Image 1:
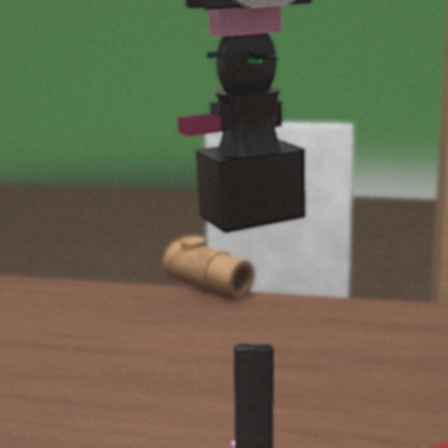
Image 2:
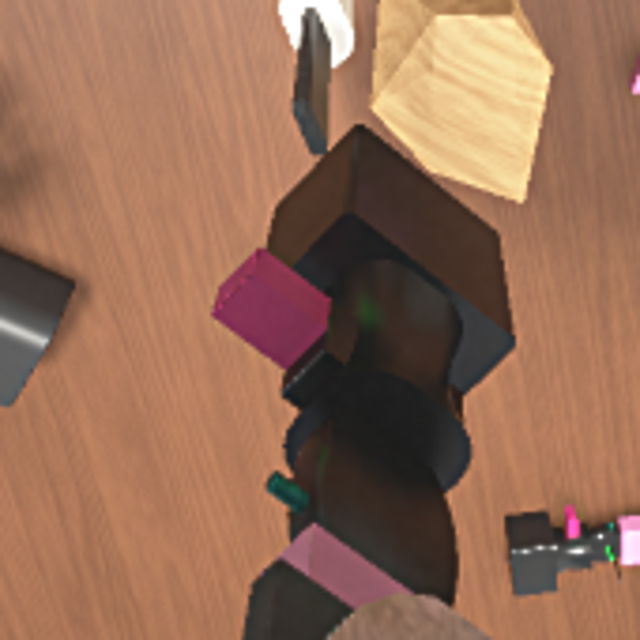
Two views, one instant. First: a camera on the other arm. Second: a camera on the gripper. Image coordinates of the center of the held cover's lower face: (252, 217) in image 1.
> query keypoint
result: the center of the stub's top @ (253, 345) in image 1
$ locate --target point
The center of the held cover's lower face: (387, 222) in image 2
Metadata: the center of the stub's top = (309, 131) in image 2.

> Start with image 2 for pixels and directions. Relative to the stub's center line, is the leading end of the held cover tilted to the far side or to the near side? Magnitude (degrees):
0°
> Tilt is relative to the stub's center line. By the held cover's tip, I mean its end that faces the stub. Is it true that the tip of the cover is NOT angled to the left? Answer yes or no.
yes
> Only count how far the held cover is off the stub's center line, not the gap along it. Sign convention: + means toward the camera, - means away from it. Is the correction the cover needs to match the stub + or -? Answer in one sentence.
The correction is -.
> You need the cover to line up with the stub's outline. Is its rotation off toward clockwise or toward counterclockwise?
It's off toward counterclockwise.
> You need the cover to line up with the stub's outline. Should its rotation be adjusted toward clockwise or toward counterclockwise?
It should be adjusted toward clockwise.
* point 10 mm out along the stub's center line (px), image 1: (253, 294)
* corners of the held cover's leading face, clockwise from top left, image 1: (197, 217), (277, 202), (307, 218), (224, 234)
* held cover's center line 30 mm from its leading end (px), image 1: (246, 58)
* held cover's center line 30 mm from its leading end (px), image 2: (374, 533)
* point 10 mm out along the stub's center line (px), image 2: (306, 181)
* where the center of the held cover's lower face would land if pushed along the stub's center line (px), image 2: (378, 101)
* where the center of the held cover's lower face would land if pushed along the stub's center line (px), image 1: (252, 327)
